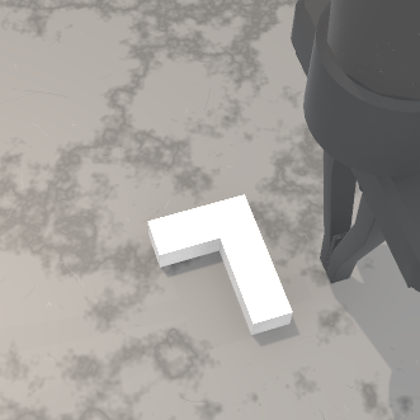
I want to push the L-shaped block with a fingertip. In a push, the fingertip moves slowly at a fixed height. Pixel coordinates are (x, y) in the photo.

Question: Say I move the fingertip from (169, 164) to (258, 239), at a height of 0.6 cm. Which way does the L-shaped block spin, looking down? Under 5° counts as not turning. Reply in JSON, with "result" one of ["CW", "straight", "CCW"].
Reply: {"result": "CW"}
